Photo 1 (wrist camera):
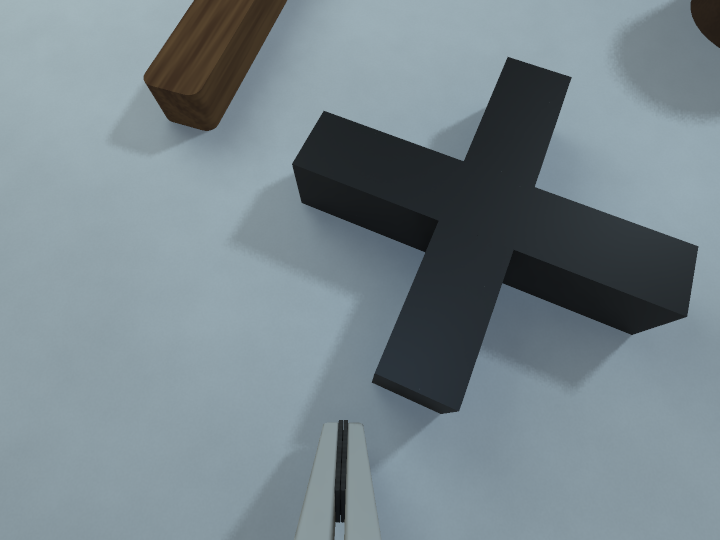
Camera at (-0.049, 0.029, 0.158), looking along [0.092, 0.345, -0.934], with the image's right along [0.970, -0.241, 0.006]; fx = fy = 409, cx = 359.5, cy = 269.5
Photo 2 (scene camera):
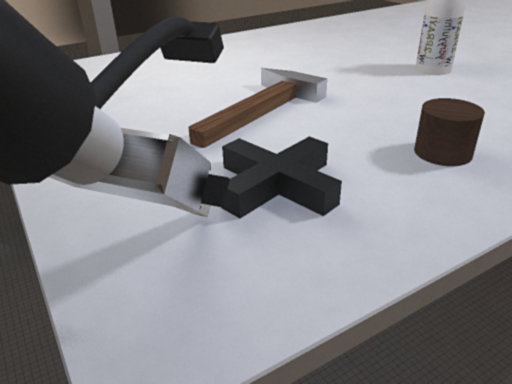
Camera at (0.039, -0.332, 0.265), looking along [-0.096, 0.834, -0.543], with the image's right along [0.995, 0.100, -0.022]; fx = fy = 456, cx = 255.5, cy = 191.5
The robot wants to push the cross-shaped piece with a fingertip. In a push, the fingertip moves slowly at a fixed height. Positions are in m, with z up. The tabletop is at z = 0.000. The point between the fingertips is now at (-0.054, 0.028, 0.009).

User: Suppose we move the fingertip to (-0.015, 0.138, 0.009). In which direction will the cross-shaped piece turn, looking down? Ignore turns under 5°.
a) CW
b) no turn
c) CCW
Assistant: a

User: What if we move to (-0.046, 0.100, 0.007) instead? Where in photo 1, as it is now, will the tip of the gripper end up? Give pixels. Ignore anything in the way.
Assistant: (324, 241)
